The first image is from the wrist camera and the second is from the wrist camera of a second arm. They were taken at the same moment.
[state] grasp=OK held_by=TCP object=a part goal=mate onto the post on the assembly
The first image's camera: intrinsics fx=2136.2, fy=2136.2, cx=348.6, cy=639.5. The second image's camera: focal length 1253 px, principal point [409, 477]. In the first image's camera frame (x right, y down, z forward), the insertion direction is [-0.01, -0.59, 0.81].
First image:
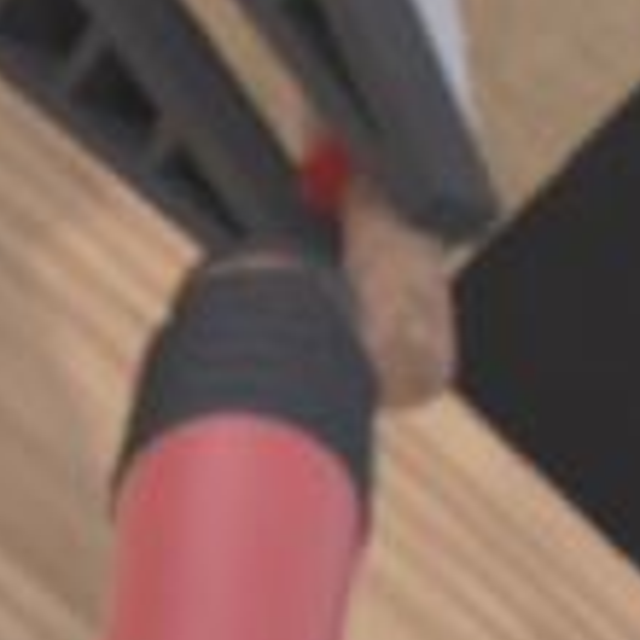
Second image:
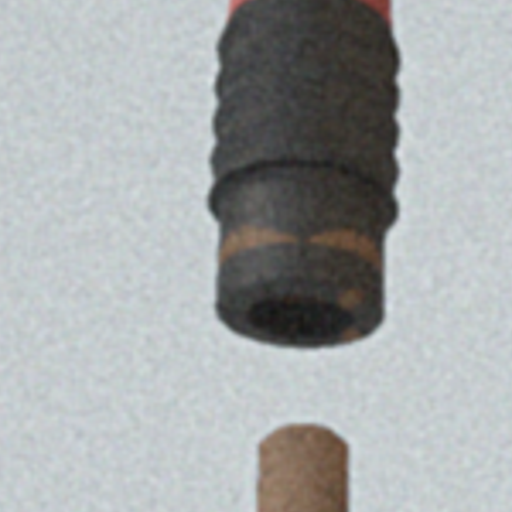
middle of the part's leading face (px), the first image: [266, 326]
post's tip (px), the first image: [401, 371]
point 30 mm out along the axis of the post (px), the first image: [415, 606]
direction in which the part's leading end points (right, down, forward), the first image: [0.03, -0.58, 0.82]
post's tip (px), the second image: [304, 434]
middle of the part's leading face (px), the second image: [299, 318]
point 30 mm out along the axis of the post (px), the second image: [313, 143]
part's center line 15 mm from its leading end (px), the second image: [305, 154]
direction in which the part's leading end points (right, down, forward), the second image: [-0.01, 0.96, -0.28]
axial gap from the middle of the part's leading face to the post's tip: 5.5 mm
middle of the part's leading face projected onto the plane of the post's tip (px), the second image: [297, 381]
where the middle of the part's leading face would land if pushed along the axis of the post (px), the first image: [268, 290]

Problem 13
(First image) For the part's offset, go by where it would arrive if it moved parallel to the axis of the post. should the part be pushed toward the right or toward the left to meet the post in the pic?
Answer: toward the right

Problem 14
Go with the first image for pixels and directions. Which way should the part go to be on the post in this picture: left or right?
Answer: right

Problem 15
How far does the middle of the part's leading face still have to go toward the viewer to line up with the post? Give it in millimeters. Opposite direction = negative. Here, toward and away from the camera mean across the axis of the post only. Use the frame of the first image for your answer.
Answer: -6.8

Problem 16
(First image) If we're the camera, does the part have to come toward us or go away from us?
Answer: away from us

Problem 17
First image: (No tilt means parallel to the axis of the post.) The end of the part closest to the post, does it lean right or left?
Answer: It leans right.

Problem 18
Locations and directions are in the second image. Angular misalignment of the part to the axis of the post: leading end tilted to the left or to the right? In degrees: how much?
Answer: 0 degrees
